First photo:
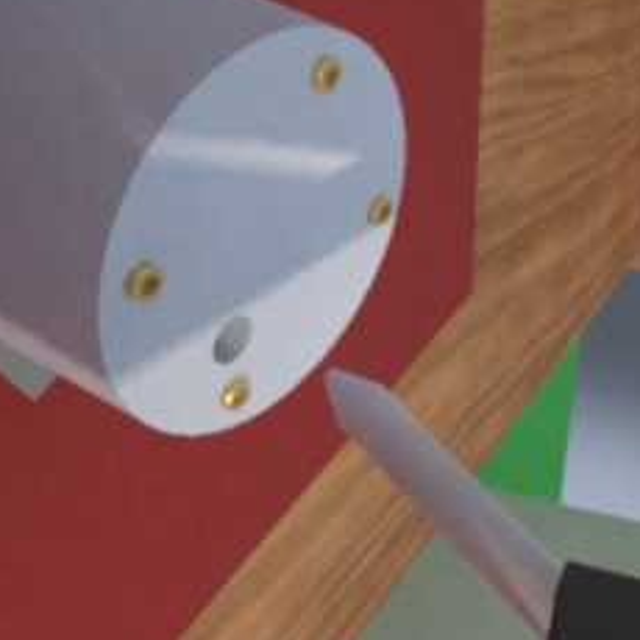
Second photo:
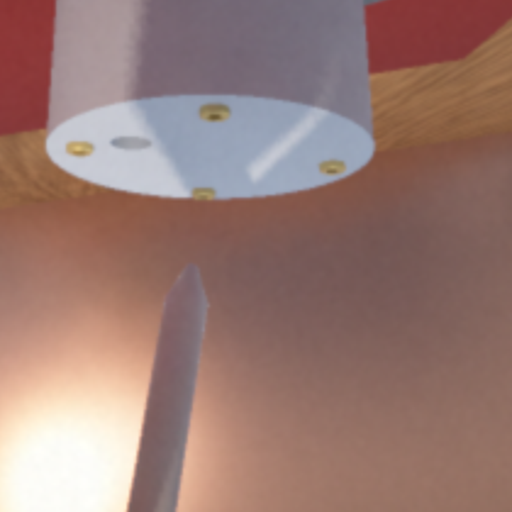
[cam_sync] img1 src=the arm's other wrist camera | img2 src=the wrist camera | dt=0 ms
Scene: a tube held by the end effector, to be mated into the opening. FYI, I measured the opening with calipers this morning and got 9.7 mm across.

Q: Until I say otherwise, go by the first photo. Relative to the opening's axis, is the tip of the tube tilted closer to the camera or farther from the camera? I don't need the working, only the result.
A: farther
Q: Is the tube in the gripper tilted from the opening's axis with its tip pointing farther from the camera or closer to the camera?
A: farther
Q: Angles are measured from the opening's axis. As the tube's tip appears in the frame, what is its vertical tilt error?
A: Tip tilted up
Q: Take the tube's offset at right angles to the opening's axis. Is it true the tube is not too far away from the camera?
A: Yes
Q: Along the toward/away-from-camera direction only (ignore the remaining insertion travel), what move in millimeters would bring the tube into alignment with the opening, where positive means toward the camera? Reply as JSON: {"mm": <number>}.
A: {"mm": -21}
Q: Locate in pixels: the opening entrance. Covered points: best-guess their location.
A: (232, 340)
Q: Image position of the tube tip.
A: (330, 374)
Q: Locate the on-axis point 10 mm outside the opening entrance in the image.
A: (276, 363)
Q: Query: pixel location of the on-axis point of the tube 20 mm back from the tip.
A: (411, 458)
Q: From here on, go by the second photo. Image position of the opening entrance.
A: (131, 143)
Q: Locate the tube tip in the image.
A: (192, 266)
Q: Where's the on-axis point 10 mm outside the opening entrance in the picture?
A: (129, 185)
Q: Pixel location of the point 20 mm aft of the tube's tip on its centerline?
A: (176, 362)
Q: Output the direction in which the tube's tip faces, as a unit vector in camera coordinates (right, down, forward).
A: [0.18, -0.78, 0.60]
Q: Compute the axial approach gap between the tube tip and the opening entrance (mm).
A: 31
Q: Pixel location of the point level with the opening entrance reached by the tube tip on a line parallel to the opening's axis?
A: (193, 120)
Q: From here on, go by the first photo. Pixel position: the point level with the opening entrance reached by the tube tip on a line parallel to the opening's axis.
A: (174, 293)
